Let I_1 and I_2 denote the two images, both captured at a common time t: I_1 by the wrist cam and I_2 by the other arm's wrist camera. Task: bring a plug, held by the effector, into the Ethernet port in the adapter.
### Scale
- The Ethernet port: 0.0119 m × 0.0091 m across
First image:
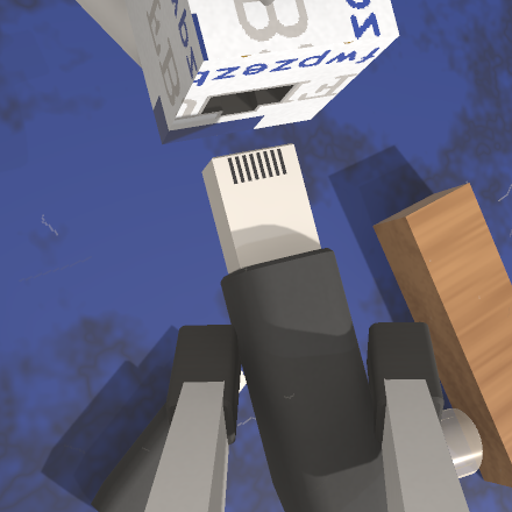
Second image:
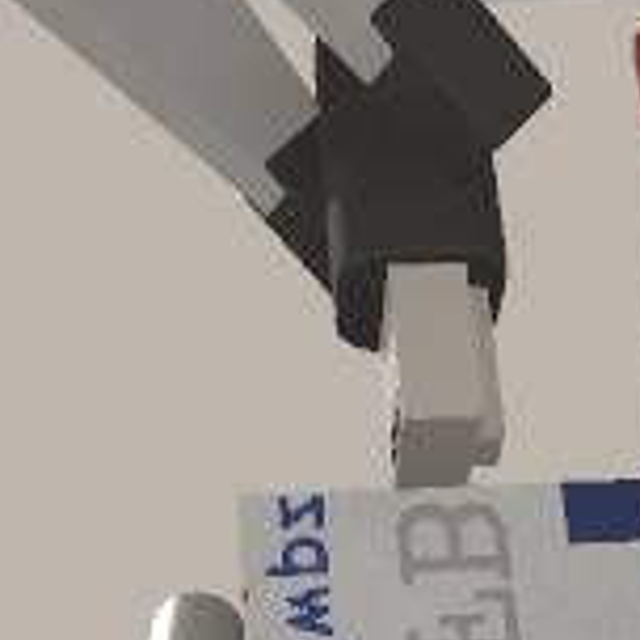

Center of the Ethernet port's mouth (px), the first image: [247, 99]
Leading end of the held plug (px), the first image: [246, 156]
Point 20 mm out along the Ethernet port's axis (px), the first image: [283, 241]
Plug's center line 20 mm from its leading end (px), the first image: [284, 298]
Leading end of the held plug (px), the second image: [437, 454]
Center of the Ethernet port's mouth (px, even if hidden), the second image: [434, 545]
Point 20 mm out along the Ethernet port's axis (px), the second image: [413, 342]
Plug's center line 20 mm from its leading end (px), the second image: [415, 257]
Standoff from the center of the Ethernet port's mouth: 7.5 mm
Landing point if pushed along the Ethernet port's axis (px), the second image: [445, 534]
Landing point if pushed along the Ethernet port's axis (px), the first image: [233, 103]

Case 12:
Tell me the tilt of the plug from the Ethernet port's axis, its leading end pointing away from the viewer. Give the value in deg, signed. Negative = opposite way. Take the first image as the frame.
0

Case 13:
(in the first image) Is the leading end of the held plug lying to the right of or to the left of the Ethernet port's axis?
Left

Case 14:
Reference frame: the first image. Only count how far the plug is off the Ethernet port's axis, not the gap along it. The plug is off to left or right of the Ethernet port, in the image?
Left

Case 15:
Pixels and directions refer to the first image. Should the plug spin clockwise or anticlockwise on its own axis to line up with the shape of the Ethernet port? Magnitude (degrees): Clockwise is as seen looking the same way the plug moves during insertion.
0°

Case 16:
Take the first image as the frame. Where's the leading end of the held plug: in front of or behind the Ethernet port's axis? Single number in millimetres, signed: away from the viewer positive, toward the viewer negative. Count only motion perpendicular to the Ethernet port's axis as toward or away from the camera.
0.1
